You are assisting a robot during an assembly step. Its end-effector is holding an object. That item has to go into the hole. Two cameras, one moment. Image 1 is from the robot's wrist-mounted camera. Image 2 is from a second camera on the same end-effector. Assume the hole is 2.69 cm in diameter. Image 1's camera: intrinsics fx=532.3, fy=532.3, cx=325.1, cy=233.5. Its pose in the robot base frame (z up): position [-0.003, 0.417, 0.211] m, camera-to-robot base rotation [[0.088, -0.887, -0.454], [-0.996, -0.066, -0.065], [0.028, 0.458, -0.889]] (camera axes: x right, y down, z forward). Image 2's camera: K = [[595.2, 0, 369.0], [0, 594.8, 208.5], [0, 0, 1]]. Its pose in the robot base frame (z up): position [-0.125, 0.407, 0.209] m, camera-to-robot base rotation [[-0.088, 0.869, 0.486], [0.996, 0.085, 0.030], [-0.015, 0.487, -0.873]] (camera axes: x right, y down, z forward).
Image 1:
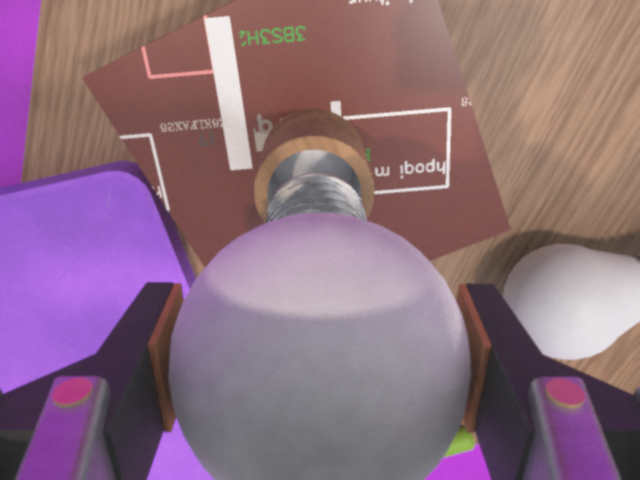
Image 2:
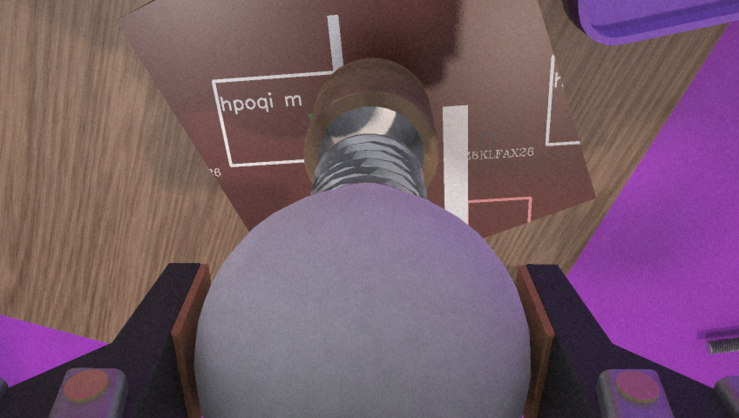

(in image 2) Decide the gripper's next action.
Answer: It's lined up and straight, so guide it straight in.
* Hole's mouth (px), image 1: (314, 194)
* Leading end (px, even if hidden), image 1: (316, 216)
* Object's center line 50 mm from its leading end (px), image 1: (319, 335)
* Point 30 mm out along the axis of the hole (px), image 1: (315, 244)
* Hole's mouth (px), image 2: (371, 157)
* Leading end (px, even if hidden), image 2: (369, 182)
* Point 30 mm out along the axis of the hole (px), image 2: (369, 215)
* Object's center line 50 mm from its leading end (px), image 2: (364, 322)
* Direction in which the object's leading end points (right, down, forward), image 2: [0.02, -0.49, 0.87]
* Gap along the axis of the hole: 14.3 mm
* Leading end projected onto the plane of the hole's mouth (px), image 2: (370, 157)
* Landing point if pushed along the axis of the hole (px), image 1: (315, 194)
